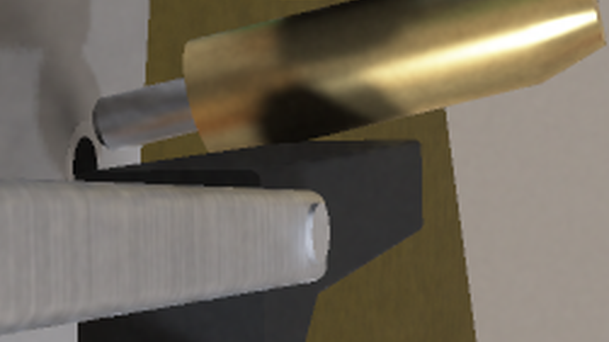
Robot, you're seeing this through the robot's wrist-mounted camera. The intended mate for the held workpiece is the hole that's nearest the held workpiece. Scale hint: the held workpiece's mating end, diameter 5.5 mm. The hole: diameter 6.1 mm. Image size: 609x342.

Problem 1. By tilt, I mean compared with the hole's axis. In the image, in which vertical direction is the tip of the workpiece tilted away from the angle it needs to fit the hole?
Down

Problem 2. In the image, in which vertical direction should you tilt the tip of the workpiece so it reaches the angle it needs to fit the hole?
Up

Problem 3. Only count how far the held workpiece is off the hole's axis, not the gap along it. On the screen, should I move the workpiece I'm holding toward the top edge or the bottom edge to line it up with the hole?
bottom

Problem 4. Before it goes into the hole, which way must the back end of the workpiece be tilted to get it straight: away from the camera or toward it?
The back end must be tilted 3° toward the camera.
